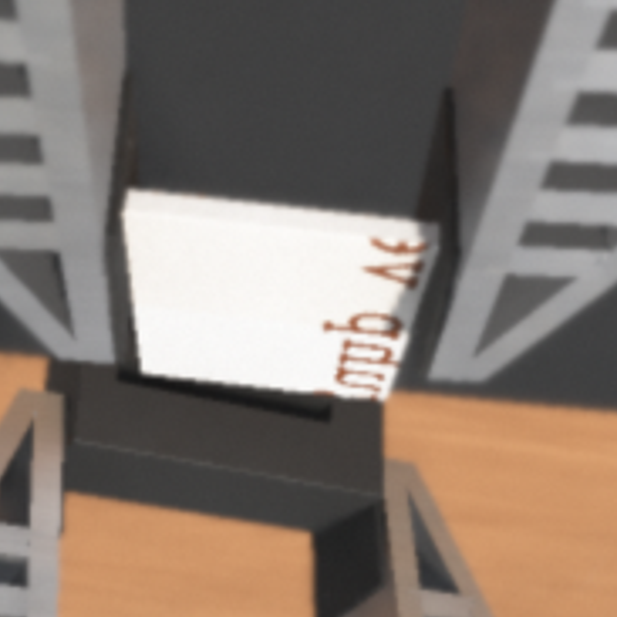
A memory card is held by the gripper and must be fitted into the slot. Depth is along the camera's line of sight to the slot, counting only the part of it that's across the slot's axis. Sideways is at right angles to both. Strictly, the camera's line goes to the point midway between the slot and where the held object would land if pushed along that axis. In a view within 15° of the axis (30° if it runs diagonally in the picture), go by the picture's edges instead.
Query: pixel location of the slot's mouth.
(227, 392)
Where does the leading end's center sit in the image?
(264, 377)
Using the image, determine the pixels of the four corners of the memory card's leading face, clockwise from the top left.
(145, 353), (386, 381), (384, 400), (142, 373)
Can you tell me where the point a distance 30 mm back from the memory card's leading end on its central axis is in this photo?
(280, 230)
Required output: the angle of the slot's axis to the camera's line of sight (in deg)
31°
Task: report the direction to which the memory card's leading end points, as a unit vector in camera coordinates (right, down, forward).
[-0.01, 0.28, 0.96]
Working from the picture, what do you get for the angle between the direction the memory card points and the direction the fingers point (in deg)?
12°
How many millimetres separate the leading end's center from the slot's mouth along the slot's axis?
10 mm
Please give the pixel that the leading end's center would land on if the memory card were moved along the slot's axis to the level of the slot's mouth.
(227, 411)
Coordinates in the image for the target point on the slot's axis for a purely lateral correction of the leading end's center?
(264, 356)
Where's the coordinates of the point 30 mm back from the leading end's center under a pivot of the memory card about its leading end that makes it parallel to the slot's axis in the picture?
(416, 238)
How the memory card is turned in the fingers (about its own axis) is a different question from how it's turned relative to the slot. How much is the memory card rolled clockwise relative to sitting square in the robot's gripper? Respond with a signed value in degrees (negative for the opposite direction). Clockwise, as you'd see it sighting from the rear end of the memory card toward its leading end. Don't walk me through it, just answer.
4
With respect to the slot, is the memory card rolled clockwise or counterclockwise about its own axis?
Clockwise
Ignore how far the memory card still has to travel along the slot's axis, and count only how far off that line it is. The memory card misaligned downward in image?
Yes
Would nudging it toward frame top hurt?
No
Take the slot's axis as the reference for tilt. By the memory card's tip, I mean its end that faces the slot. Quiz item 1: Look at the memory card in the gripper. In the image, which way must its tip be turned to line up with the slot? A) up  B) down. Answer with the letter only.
A
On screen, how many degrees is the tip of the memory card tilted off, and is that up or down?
15°, down
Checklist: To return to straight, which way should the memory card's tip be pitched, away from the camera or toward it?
The tip should be pitched 15° toward the camera.
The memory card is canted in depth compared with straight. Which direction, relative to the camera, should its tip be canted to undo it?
Toward the camera
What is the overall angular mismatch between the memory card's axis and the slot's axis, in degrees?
21°
